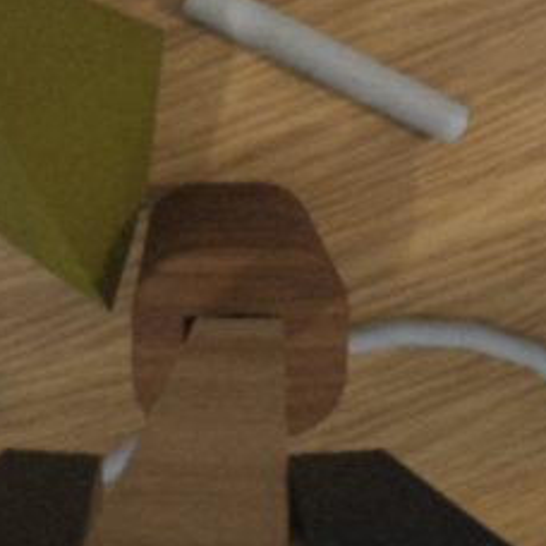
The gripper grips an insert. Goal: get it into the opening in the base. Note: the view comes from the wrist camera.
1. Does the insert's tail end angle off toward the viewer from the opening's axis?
Yes

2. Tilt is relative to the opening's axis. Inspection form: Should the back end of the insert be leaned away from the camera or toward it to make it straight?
The back end should be leaned 12° away from the camera.

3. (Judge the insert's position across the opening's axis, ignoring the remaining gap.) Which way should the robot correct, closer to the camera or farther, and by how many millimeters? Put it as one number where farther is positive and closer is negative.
+1.3 mm

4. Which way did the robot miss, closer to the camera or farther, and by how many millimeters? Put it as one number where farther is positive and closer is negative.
-1.3 mm

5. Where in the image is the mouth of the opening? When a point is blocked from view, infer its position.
(231, 338)

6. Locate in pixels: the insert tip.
(239, 338)

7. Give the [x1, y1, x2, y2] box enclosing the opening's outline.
[183, 314, 279, 361]

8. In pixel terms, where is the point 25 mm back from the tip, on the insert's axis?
(230, 383)

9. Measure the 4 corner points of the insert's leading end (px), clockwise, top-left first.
(196, 317), (283, 318), (282, 357), (196, 356)

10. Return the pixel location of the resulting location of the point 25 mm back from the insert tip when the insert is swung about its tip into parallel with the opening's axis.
(249, 417)

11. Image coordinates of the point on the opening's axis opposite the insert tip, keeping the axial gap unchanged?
(232, 346)

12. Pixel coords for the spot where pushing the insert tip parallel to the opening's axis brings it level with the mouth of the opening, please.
(238, 330)
